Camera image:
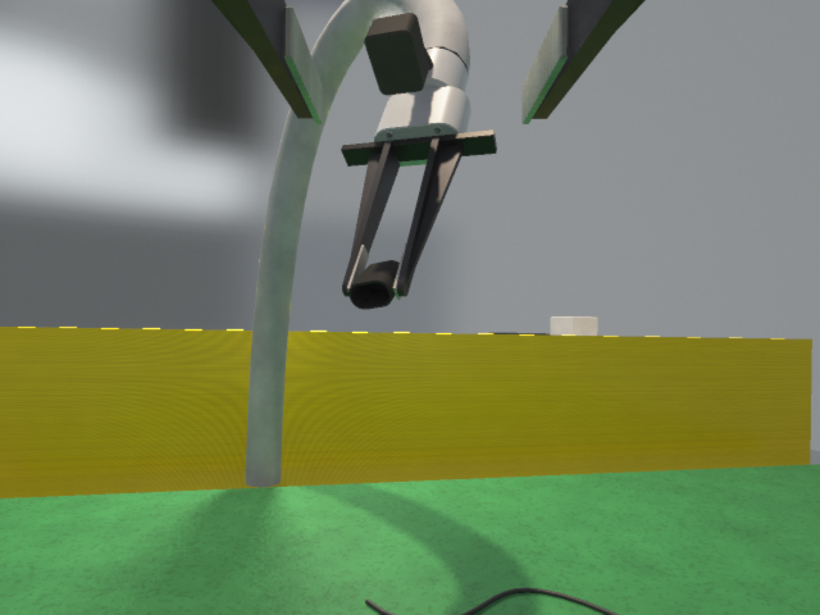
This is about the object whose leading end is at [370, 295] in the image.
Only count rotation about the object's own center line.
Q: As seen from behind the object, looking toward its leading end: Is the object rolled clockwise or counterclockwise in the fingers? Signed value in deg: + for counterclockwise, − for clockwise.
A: -10

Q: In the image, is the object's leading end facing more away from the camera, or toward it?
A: toward

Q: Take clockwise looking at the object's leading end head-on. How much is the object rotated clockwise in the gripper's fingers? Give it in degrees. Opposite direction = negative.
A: -10
